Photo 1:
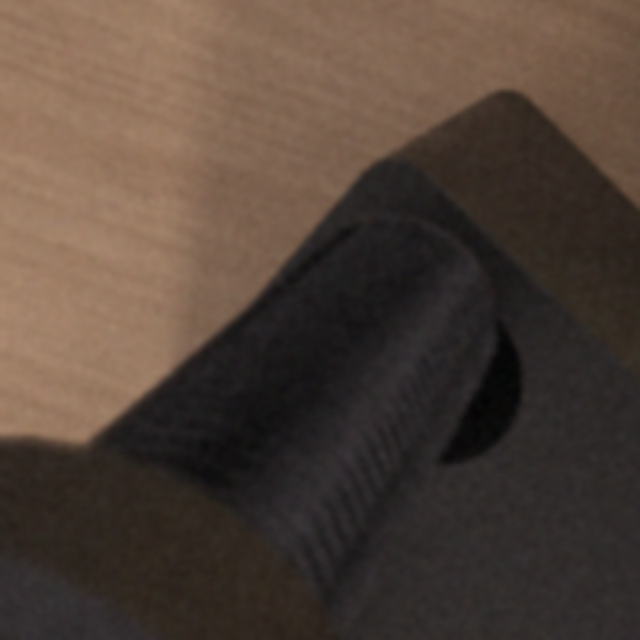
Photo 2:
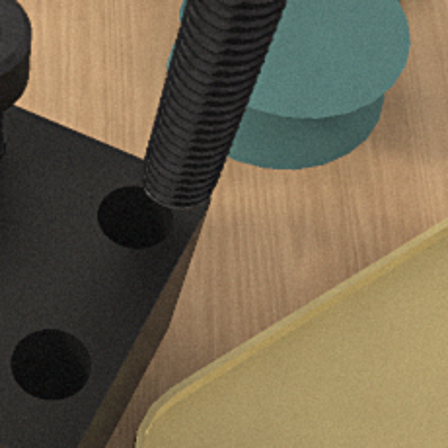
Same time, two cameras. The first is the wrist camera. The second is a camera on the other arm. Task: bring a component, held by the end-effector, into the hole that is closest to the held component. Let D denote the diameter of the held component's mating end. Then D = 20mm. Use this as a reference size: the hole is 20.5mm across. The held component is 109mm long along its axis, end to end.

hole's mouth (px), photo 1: [430, 375]
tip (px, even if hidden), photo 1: [400, 313]
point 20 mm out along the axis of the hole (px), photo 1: [386, 428]
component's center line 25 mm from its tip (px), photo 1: [347, 379]
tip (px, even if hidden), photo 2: [177, 180]
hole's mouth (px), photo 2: [135, 217]
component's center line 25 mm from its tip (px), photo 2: [198, 117]
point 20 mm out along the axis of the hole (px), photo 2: [146, 169]
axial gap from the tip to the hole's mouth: 12.8 mm
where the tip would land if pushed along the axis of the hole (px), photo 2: [169, 210]
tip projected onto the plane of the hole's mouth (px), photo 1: [427, 286]
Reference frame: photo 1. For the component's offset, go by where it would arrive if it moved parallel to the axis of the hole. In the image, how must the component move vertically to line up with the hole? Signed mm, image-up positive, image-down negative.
-9.6 mm
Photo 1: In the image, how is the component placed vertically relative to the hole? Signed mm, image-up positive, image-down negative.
+9.6 mm
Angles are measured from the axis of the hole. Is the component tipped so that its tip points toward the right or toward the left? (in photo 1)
Its tip points toward the left.
